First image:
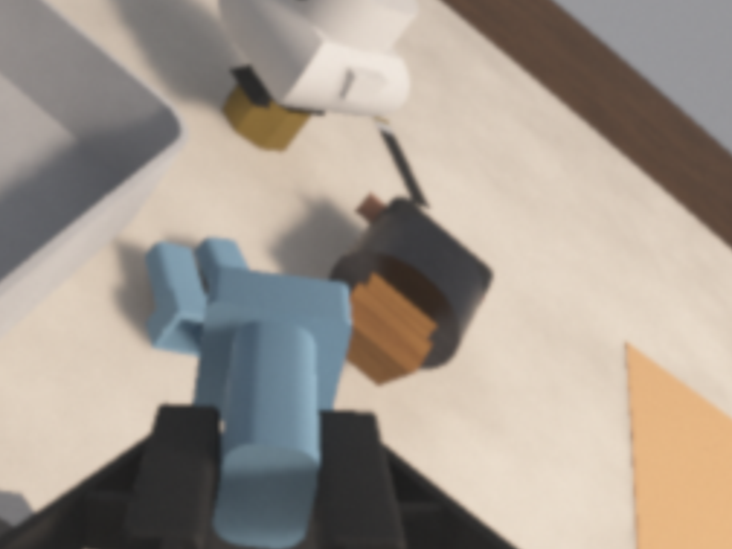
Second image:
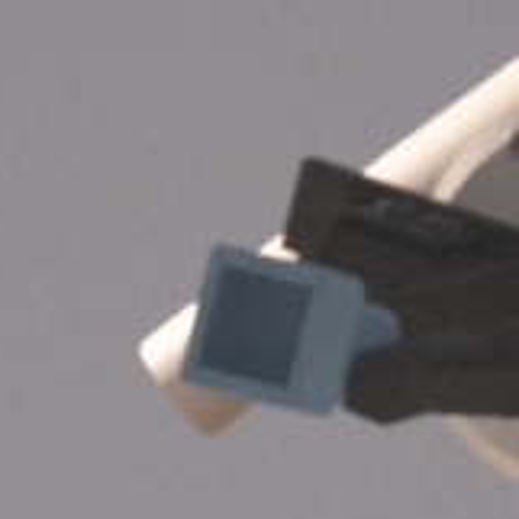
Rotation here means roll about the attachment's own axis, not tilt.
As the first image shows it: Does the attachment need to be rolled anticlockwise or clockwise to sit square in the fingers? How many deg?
anticlockwise, 7 degrees

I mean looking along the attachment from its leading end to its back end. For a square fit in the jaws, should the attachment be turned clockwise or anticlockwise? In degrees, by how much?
clockwise, 7 degrees

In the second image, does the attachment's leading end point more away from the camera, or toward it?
toward
